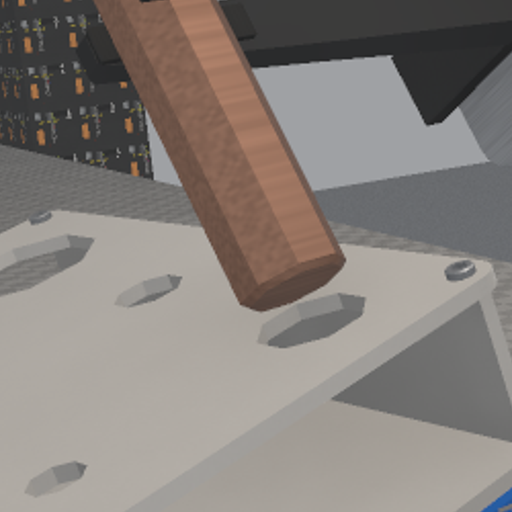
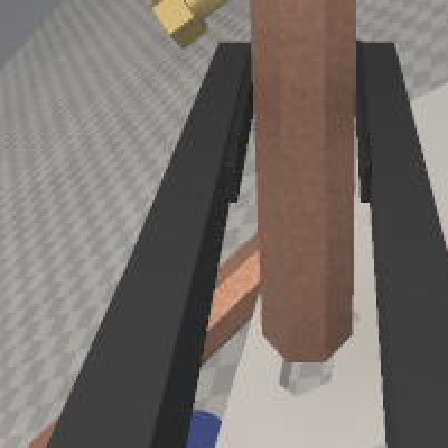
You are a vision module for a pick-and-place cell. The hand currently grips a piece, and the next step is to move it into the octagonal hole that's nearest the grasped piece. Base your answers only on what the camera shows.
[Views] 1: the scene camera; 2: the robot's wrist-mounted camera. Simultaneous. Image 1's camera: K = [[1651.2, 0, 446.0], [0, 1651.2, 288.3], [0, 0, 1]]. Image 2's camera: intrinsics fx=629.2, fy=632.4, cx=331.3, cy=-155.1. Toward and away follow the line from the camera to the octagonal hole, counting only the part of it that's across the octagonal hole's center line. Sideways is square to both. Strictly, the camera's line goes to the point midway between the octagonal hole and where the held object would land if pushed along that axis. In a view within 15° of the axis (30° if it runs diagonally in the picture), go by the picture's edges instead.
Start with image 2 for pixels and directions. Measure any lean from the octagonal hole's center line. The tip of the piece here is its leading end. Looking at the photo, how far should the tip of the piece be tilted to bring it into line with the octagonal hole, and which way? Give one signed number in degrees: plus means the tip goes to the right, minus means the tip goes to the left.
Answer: 21°

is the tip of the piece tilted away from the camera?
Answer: yes

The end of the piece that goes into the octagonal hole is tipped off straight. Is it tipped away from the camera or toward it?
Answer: away

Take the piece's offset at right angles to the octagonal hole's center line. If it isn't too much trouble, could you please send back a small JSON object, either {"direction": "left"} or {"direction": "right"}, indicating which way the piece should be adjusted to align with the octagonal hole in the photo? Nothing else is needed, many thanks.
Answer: {"direction": "left"}

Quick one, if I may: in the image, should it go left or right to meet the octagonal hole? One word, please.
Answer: left
